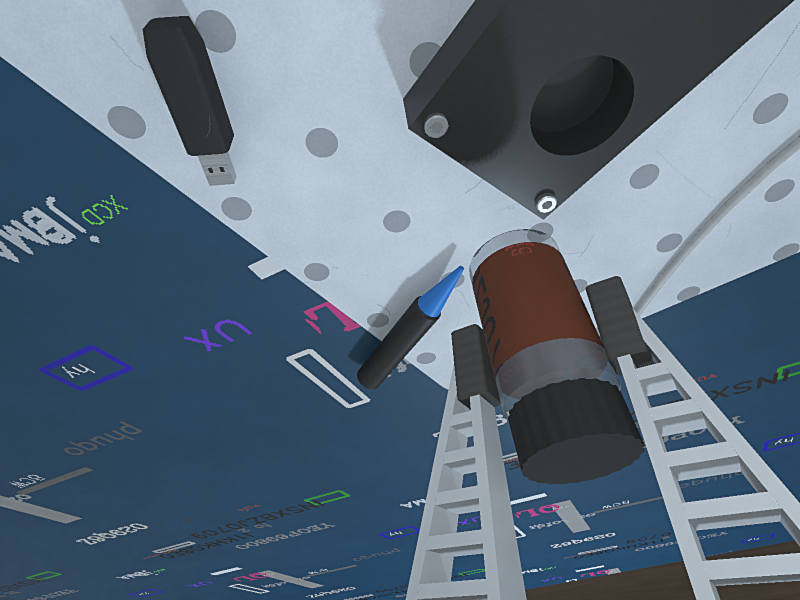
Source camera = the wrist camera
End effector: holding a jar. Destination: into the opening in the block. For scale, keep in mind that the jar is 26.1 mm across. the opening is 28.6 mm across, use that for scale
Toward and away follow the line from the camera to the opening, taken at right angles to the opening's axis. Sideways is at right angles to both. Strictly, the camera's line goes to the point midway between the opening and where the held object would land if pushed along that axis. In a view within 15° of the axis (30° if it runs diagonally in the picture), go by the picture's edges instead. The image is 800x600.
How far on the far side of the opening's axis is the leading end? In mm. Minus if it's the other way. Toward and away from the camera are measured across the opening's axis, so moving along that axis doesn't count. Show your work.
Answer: Leading end at (512, 259), opening at (581, 109)
Gap along the axis ≈ 25.8 mm
Pushed straight in, it lands at (493, 206)
Its miss has a component of 41.2 px further from the camera
Scale that way ≈ 2.65 px/mm
Offset = 41.2 / 2.65 = 15.5 mm
Answer: 15.5
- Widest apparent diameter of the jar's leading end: 78 px
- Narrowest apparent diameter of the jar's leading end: 52 px
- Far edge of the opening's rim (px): (595, 147)
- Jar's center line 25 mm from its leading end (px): (535, 326)
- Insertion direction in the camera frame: [-0.08, -0.74, 0.67]
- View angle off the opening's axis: 35 degrees
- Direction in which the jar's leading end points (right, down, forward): [-0.07, -0.74, 0.67]
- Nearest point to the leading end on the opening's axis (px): (617, 158)
